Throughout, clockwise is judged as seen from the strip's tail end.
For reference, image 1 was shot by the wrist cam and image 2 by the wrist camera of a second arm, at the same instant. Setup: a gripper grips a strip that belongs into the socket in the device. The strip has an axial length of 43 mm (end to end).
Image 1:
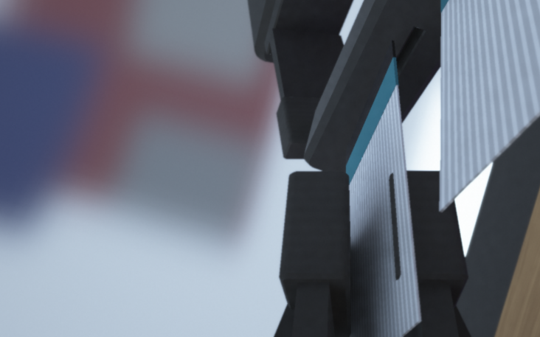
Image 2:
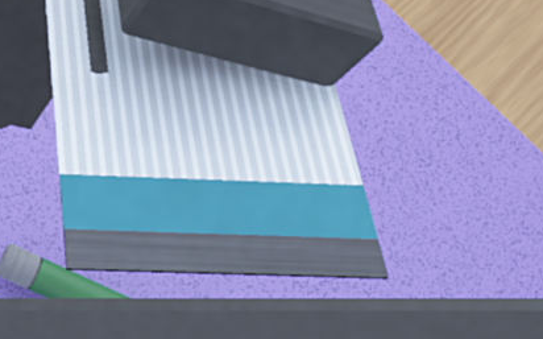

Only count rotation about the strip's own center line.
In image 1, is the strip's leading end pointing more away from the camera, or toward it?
away
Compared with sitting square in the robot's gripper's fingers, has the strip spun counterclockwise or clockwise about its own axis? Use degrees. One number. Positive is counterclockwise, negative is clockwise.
-15.1
